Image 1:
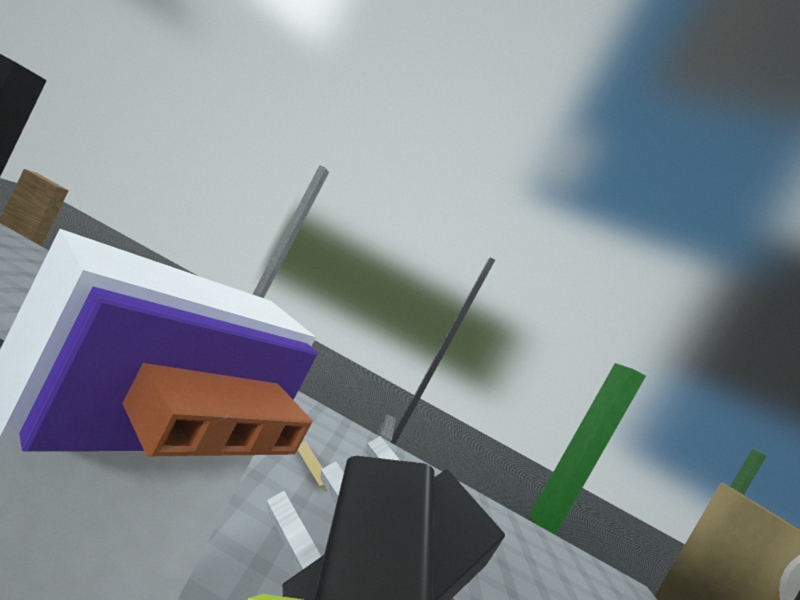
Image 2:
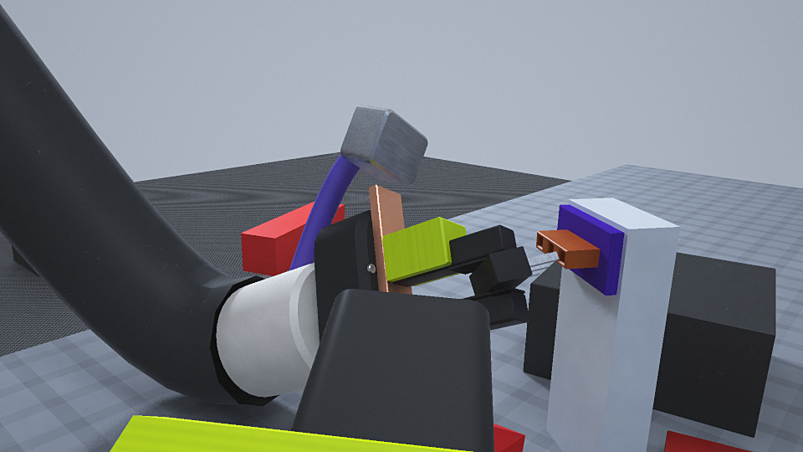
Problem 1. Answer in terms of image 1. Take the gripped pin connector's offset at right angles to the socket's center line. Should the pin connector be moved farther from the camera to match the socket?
No
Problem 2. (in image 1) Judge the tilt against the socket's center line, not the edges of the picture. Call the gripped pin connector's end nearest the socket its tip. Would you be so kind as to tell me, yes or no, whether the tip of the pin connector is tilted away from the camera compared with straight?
No
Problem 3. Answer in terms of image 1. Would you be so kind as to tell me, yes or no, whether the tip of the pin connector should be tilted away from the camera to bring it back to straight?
Yes
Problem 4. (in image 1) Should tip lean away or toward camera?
away
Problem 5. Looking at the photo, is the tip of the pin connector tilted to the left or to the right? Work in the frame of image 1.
To the right.
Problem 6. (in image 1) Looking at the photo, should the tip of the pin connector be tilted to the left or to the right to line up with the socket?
To the left.
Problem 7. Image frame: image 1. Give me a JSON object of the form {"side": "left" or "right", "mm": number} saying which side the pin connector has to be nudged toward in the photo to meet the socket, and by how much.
{"side": "left", "mm": 8.5}
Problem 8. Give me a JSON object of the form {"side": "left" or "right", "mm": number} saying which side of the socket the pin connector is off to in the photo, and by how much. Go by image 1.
{"side": "right", "mm": 8.5}
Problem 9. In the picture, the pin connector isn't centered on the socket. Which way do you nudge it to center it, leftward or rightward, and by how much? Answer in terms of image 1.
Leftward, 8.5 mm
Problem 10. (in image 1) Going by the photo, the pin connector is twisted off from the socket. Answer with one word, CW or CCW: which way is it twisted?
CCW
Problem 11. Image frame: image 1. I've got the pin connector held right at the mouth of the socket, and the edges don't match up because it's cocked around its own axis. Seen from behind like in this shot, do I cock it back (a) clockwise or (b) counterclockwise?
a
